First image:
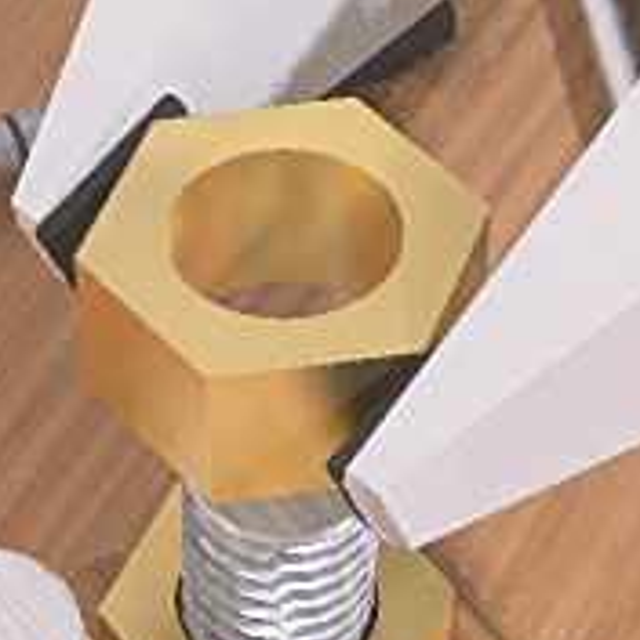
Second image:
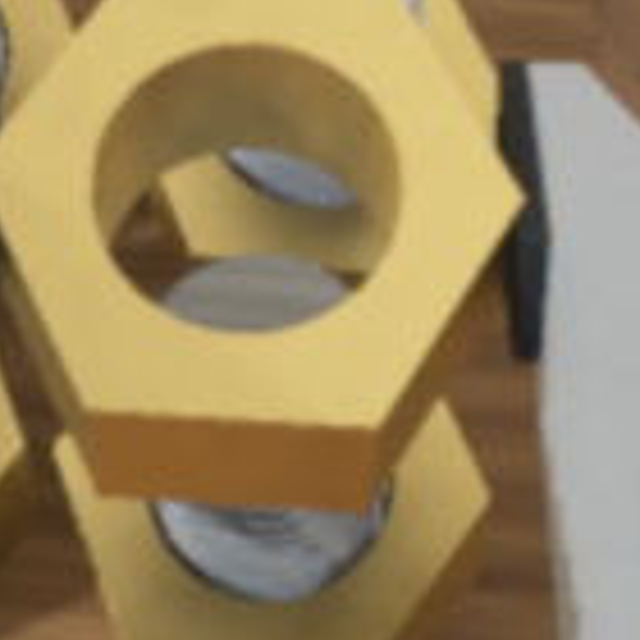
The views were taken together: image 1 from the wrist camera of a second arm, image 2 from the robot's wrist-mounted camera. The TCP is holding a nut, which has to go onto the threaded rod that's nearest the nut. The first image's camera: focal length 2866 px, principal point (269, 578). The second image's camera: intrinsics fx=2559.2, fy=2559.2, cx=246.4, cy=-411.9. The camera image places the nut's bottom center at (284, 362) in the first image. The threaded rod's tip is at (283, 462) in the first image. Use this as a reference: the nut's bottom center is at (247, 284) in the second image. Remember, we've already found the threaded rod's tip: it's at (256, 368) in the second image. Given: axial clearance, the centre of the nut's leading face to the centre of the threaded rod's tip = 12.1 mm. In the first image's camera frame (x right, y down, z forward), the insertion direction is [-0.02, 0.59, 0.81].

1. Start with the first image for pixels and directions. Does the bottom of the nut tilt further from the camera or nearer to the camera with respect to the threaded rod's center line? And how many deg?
2.2° nearer
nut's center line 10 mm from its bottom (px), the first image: (284, 267)
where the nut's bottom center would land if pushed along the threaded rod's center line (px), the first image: (280, 463)
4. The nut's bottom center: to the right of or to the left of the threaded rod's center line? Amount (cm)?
0.02 cm left
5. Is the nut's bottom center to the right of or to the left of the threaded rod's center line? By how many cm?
0.02 cm left
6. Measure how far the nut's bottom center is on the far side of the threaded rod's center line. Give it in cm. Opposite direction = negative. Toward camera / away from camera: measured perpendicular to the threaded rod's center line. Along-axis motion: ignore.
-0.02
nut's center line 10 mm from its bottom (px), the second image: (247, 211)
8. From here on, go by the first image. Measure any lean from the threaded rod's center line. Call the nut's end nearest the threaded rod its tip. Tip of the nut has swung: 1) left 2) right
2
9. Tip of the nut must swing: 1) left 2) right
1
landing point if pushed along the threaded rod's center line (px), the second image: (257, 364)
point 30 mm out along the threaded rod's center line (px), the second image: (229, 151)
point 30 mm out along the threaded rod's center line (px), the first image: (295, 193)
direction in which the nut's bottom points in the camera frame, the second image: [0.00, 0.62, 0.79]
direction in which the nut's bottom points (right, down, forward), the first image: [0.01, 0.62, 0.79]
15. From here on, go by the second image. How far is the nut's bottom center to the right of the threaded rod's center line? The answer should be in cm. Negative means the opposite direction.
0.01
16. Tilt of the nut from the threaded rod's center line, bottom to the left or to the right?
left
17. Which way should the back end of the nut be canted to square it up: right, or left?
It should be canted left.
